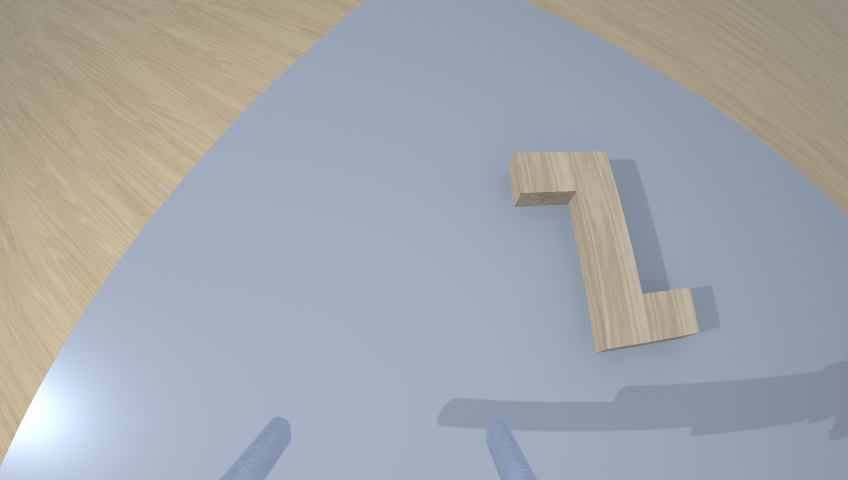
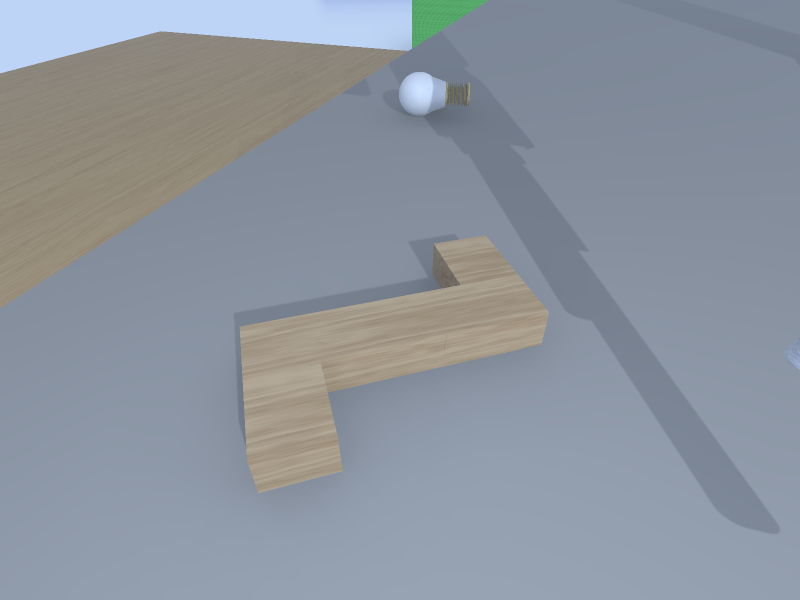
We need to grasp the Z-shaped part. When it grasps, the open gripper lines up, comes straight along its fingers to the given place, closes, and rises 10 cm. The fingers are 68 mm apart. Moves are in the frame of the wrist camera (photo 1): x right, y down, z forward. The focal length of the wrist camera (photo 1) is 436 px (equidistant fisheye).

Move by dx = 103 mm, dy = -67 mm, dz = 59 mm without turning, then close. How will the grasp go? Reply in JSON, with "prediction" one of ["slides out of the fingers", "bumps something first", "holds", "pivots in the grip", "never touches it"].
{"prediction": "holds"}

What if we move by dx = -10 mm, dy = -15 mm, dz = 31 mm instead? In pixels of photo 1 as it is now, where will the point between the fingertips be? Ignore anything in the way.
[368, 369]

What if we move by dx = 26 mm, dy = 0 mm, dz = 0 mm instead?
[462, 436]

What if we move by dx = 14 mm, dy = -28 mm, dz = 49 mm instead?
[427, 329]
